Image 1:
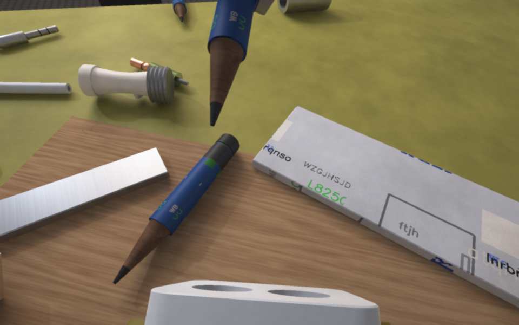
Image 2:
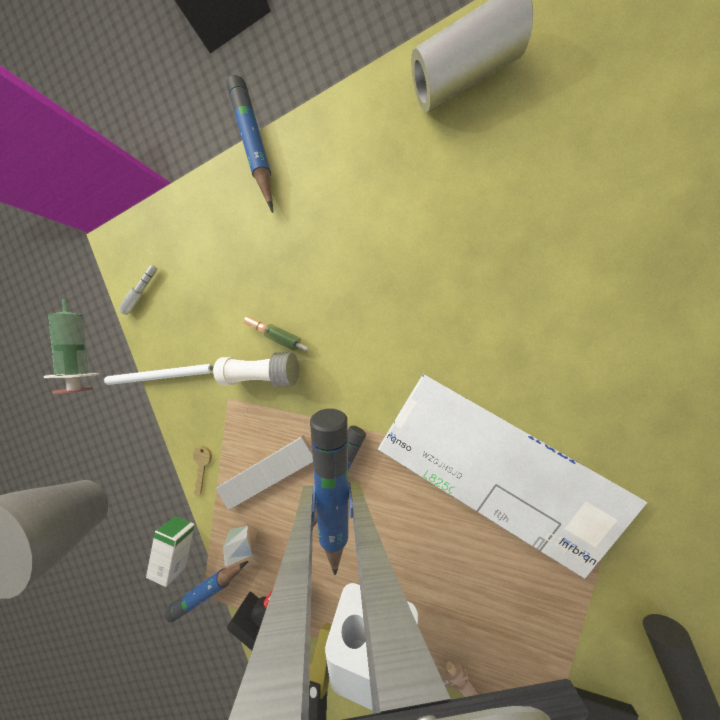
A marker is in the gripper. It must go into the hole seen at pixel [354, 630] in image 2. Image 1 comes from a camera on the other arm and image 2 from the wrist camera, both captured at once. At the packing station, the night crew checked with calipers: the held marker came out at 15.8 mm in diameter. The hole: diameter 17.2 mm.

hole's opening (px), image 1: (222, 288)
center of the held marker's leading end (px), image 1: (212, 125)
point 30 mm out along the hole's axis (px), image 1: (232, 185)
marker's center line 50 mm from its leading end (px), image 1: (233, 19)
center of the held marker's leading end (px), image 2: (335, 573)
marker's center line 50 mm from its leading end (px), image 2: (332, 515)
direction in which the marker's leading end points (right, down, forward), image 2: [-0.01, 0.91, 0.41]
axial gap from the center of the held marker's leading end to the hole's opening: 52 mm
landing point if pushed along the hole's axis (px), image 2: (340, 625)
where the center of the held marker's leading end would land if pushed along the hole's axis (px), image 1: (189, 285)
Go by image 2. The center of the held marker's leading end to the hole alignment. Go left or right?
right
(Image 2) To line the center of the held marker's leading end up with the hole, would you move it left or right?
right
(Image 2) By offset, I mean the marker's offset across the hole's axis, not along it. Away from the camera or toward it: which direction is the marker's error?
Away from the camera.
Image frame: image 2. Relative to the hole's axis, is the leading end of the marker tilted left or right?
left
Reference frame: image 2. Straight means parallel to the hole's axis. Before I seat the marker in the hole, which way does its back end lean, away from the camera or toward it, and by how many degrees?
Toward the camera, by 3 degrees.
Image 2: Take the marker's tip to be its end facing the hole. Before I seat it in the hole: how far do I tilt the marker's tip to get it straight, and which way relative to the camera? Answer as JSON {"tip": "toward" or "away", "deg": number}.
{"tip": "toward", "deg": 3}
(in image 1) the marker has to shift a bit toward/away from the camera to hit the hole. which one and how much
toward, 3 mm
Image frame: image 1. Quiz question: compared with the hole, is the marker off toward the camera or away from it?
Away from it
